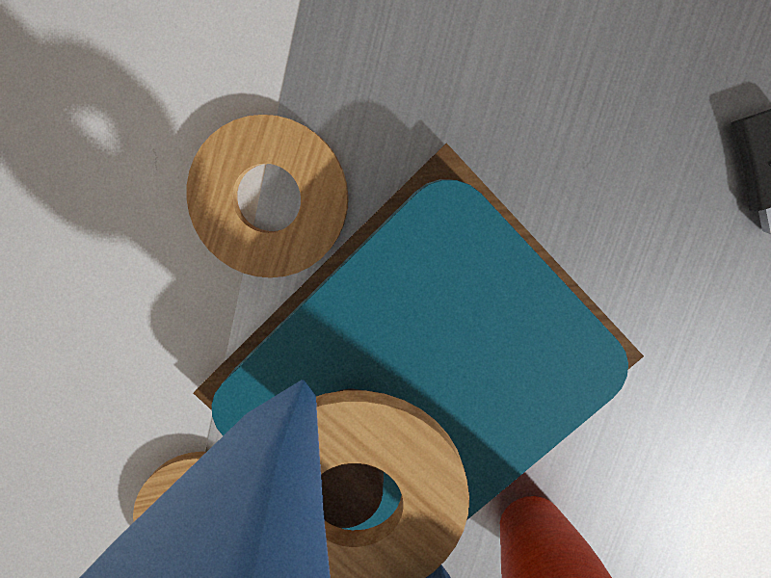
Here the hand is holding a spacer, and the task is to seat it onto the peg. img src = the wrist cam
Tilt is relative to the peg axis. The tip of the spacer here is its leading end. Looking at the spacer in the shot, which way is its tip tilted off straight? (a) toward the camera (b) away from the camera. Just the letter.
a

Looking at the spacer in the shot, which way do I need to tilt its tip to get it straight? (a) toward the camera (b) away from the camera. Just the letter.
b

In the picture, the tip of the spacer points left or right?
left

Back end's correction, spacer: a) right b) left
b

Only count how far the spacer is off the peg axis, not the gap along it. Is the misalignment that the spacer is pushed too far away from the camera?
No

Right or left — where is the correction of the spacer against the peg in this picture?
Left
